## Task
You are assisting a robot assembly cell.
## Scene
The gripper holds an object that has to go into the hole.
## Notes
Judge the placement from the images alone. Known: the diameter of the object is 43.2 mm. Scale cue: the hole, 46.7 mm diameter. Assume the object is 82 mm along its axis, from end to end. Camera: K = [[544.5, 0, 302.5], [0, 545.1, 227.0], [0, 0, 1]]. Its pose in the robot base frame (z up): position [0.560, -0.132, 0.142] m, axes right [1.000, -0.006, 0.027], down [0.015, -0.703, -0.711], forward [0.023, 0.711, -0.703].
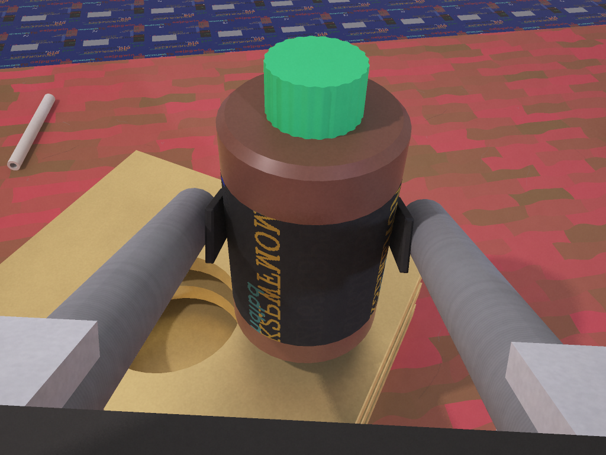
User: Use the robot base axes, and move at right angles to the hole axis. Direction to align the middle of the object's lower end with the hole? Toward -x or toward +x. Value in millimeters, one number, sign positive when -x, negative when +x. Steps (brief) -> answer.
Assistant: Move to the right ≈ -42.6 mm, along [0.99, 0.16, 0.00]
Move away from the viewer ≈ 11.1 mm, along [-0.16, 0.99, 0.00]
x: -42.6 × 0.99 + 11.1 × -0.16 = -44.0 mm
Final answer: 44.0
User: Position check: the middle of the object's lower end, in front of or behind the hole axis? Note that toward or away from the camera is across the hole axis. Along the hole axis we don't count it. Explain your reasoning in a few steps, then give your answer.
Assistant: Bottom at (304, 305), hole at (168, 308)
Gap along the axis ≈ 8.3 mm
Pushed straight in, it lands at (304, 321)
Its miss has a component of 28.2 px toward the viewer
Scale that way ≈ 2.53 px/mm
Offset = 28.2 / 2.53 = 11.1 mm
Final answer: in front
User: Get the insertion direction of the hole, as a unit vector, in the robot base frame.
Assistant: [0.00, 0.00, -1.00]
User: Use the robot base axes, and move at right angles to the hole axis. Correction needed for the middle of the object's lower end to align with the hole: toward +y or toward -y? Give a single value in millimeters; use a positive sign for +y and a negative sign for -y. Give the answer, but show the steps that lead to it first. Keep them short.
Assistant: Move to the right ≈ -42.6 mm, along [0.99, 0.16, 0.00]
Move away from the viewer ≈ 11.1 mm, along [-0.16, 0.99, 0.00]
y: -42.6 × 0.16 + 11.1 × 0.99 = 4.2 mm
Final answer: 4.2
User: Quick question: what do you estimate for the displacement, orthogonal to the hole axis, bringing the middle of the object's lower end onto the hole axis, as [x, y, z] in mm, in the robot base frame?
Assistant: [-43.8, 4.2, 0.0]
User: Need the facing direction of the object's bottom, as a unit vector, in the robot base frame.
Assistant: [0.00, 0.00, -1.00]
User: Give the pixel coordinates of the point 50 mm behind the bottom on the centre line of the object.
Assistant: (310, 180)
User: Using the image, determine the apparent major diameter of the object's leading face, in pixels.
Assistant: 126 px
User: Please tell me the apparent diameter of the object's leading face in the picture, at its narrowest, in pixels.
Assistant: 102 px
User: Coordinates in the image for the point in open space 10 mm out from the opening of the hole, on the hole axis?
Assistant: (163, 289)
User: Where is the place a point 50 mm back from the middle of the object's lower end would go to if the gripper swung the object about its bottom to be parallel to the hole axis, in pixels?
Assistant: (310, 180)
